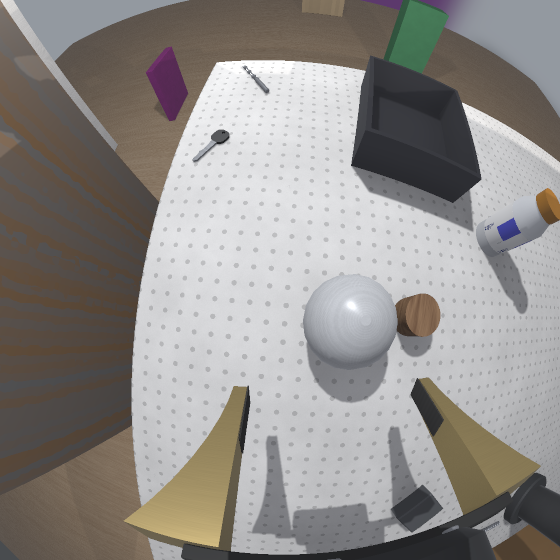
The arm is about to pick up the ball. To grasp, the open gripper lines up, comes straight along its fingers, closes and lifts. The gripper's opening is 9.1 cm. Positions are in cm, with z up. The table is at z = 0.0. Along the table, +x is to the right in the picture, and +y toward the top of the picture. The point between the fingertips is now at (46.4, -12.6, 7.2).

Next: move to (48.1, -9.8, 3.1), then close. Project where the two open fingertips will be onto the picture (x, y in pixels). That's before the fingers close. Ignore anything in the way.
(281, 338) and (405, 334)

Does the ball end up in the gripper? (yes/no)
yes
